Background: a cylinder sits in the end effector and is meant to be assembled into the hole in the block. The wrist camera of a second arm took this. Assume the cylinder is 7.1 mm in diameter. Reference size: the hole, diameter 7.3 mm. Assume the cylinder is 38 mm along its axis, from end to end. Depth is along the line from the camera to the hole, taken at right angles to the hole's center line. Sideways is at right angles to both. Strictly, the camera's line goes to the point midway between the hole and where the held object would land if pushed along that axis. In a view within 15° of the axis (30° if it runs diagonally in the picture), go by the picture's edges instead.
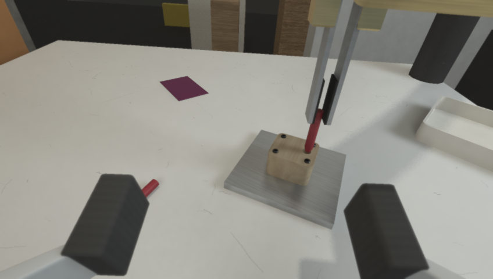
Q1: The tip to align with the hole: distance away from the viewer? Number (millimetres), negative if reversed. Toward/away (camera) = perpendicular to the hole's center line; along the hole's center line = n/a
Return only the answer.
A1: +0.9

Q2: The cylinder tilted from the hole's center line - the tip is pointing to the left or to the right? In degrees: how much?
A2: 0 deg

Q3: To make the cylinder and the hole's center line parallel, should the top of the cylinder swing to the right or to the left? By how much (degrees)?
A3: 0 deg
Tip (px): [307, 150]
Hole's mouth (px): [306, 151]
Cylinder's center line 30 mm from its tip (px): [316, 119]
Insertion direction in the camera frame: [-0.06, 0.79, 0.61]
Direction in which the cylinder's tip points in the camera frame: [-0.08, 0.81, 0.58]
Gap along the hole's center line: 1.2 mm
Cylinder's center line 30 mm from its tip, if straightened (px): [315, 120]
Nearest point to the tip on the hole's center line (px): [306, 150]
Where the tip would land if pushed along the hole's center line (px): [307, 152]
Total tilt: 2 deg
